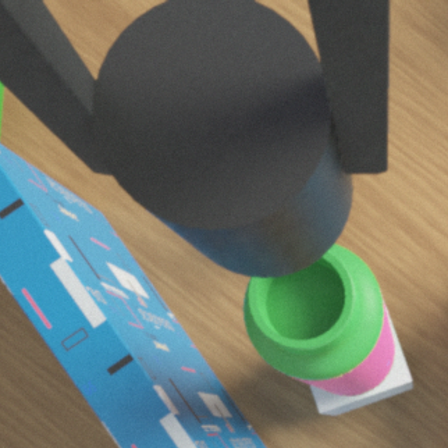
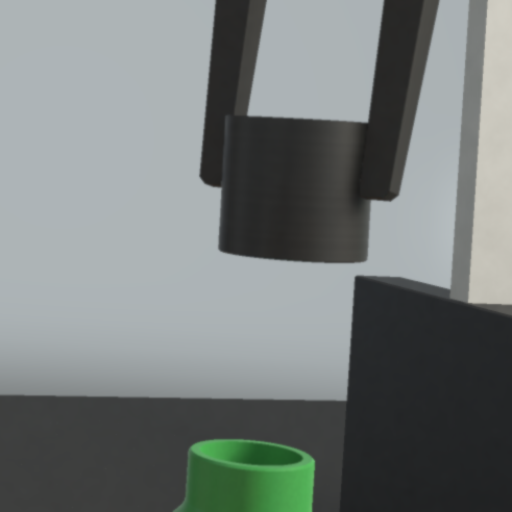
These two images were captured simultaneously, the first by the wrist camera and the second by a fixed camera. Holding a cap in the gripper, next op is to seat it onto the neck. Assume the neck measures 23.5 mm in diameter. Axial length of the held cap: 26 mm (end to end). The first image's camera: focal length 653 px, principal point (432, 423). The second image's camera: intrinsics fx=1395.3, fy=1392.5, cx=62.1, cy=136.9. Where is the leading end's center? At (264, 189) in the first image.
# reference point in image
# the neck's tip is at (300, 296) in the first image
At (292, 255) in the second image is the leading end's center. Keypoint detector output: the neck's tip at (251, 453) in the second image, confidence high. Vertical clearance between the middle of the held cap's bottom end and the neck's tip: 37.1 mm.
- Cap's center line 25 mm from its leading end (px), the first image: (215, 115)
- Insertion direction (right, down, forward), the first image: [-0.02, 0.01, 1.00]
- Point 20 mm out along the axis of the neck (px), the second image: (258, 347)
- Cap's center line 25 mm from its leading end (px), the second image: (299, 126)
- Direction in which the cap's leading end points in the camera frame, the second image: [-0.06, 1.00, 0.01]
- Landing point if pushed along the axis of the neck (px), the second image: (279, 446)
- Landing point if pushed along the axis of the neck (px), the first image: (304, 252)

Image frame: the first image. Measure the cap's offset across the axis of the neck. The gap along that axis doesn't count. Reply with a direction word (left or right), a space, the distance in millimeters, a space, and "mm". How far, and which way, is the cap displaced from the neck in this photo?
right 1 mm

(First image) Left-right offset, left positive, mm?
-1 mm

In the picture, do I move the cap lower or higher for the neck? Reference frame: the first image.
Move it lower in the picture.

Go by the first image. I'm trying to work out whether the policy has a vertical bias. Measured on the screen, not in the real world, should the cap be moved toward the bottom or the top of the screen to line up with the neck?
Bottom

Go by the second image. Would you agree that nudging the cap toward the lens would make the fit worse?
No

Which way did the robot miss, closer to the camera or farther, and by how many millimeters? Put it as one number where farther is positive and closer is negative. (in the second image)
+8 mm
